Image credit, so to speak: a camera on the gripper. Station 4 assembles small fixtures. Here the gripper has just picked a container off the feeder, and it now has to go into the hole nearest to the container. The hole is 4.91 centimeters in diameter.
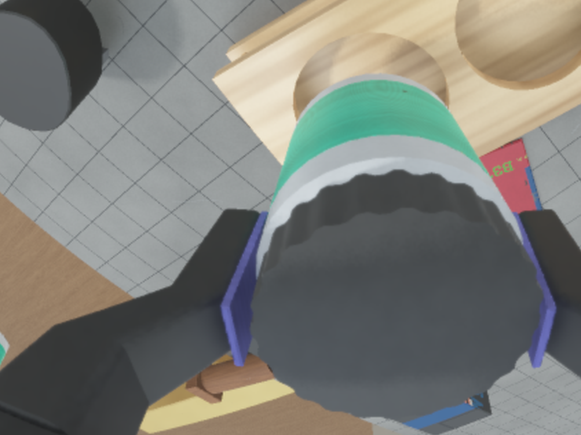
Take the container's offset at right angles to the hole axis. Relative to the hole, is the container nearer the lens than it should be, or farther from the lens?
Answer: Farther

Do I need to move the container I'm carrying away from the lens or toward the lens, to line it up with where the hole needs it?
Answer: I need to move it toward the lens.
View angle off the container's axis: 23°
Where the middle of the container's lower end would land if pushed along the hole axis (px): (373, 109)
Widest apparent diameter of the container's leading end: 155 px
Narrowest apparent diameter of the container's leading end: 141 px
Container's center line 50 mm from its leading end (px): (389, 259)
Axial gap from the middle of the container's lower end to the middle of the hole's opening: 0.0235 m
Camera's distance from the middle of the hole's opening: 15.7 cm
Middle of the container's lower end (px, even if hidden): (375, 154)
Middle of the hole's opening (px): (371, 105)

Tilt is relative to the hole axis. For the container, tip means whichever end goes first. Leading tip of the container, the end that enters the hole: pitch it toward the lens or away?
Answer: Toward the lens

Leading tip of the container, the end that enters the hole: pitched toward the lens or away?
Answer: Away
